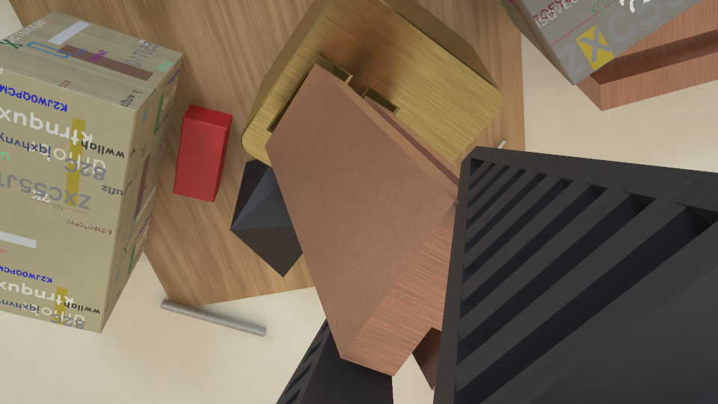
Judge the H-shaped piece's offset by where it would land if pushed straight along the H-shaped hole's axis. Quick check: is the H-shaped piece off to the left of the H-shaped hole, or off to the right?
It's off to the left.
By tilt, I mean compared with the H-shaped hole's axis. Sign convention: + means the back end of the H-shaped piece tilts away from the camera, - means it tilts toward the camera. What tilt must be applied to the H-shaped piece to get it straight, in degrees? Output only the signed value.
+8.2
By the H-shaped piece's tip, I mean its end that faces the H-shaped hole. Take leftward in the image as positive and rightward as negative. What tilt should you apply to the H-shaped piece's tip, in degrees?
-14.1°
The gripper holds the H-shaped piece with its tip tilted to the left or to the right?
The tip is tilted to the left.
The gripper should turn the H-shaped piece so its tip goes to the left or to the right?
So the tip goes to the right.
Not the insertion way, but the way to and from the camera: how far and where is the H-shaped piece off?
1.0 mm too close to the camera
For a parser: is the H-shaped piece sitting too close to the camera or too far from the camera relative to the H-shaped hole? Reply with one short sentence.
It is too close to the camera.
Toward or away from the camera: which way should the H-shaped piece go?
Away from the camera
